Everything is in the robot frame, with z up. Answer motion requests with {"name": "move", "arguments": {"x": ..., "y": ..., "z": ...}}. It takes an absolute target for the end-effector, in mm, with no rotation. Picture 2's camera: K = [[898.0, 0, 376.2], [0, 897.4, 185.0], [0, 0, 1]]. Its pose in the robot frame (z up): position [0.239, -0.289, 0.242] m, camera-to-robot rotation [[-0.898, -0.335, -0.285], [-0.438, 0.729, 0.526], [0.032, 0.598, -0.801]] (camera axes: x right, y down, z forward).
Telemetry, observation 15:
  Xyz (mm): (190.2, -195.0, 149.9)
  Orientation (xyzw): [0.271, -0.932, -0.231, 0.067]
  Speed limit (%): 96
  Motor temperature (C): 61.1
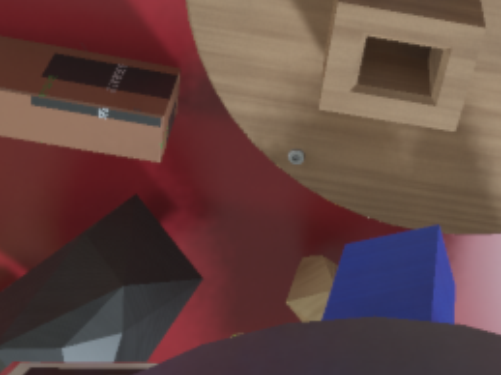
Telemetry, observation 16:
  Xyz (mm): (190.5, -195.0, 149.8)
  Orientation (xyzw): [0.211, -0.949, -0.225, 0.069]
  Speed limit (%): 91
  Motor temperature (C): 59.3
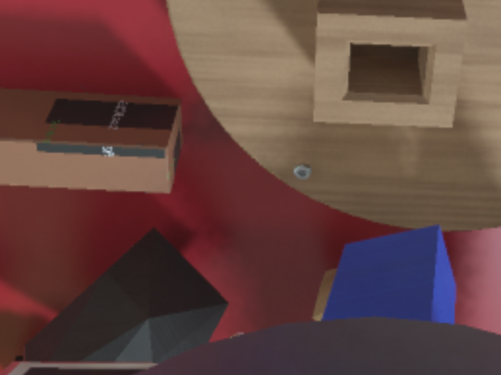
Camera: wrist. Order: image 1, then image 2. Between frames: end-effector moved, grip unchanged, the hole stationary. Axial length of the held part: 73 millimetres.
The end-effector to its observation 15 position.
{"name": "move", "arguments": {"x": 190.2, "y": -195.0, "z": 149.9}}
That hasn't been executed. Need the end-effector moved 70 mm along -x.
{"name": "move", "arguments": {"x": 120.5, "y": -195.0, "z": 149.8}}
